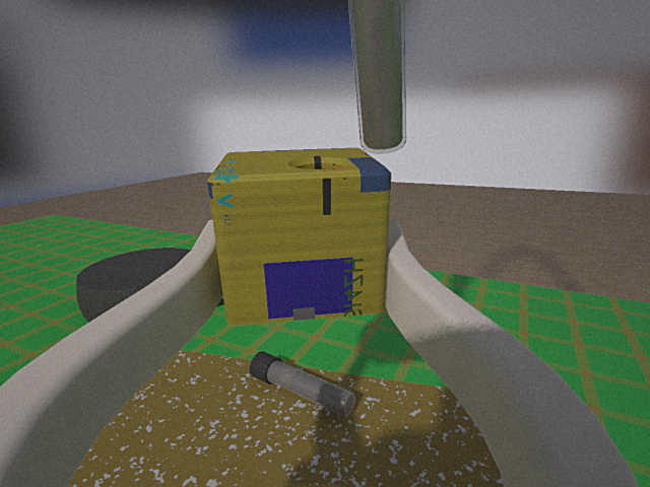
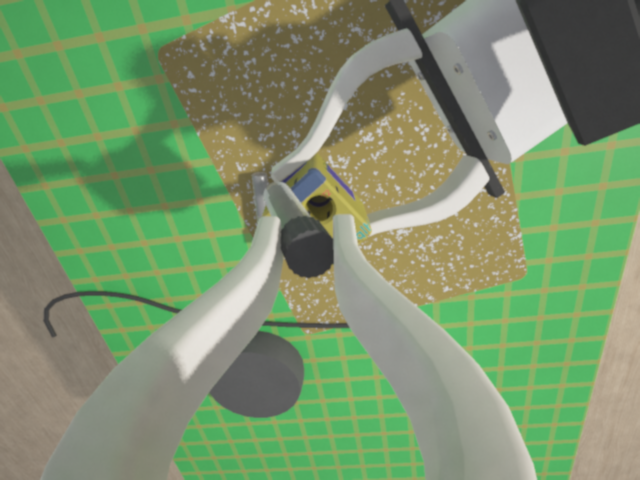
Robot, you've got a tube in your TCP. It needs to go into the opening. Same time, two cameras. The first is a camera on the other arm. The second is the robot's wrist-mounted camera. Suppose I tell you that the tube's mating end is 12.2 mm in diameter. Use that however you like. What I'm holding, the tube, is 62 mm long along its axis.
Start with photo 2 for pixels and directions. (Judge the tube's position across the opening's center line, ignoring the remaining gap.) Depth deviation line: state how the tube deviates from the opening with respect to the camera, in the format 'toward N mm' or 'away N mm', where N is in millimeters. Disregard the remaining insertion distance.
toward 5.1 mm
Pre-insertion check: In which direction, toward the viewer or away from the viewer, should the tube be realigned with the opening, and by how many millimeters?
Away from the viewer, 5.1 mm
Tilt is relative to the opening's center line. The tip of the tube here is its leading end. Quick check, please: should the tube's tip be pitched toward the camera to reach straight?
Yes
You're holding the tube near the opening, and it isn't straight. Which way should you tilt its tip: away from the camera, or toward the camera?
toward
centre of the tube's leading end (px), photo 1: [383, 145]
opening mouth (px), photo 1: [320, 162]
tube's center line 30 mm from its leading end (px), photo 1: [377, 16]
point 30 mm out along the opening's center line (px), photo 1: [316, 22]
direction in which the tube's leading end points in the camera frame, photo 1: [0.14, 0.80, 0.58]
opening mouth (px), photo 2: [319, 209]
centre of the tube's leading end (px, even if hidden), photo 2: [277, 194]
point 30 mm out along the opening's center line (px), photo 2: [319, 238]
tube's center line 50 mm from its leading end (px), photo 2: [302, 238]
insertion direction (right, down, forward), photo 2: [-0.01, -0.43, 0.90]
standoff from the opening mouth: 2.3 mm
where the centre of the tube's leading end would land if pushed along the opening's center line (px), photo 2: [277, 193]
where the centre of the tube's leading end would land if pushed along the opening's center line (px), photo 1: [382, 154]
